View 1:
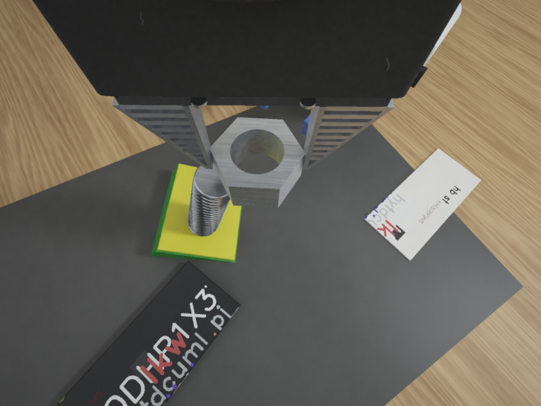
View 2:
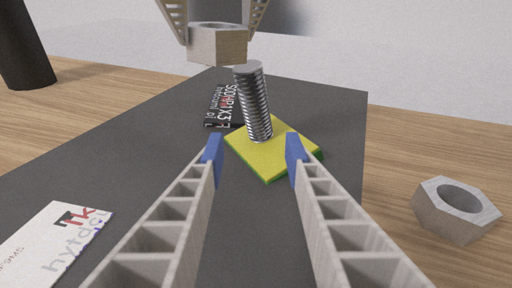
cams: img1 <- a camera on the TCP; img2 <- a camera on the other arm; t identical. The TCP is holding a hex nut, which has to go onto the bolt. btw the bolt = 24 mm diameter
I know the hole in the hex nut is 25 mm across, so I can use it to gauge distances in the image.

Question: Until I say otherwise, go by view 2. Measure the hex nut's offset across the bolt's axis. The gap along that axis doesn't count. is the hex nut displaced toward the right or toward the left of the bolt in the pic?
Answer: toward the left
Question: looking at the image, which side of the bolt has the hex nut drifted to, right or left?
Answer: left
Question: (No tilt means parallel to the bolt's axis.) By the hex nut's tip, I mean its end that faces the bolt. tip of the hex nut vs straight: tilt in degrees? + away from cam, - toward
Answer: -8°
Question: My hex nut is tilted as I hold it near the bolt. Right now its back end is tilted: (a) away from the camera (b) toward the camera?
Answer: a
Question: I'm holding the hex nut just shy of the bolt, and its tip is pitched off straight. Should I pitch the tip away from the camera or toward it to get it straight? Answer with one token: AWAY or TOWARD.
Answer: AWAY
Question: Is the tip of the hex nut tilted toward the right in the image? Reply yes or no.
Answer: no
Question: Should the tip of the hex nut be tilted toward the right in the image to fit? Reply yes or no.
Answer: yes
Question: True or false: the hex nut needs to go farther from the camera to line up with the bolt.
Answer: True
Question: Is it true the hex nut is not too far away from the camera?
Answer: Yes
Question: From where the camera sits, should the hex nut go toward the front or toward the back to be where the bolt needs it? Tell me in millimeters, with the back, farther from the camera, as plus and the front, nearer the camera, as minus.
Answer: +9 mm
